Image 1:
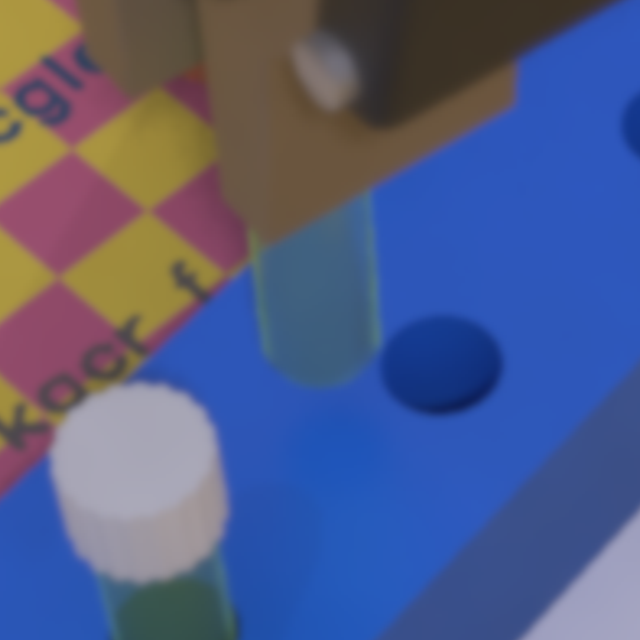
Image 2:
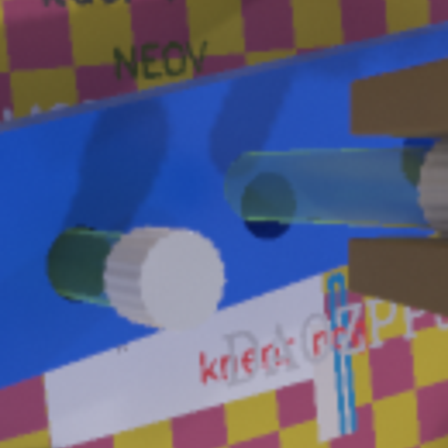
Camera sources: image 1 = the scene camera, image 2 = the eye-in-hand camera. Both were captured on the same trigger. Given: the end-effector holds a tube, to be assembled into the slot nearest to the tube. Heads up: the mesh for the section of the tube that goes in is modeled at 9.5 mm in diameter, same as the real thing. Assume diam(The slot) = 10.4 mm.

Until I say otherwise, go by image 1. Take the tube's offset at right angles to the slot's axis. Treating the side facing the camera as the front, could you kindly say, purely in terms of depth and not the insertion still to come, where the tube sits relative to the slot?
In front of it

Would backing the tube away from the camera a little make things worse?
No

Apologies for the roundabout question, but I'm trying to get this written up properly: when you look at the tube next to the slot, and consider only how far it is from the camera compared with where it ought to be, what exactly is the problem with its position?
It's too close to the camera

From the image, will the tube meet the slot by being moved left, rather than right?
No

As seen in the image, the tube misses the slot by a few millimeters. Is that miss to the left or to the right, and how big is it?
To the left, 9.6 mm

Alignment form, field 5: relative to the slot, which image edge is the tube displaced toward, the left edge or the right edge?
Left edge
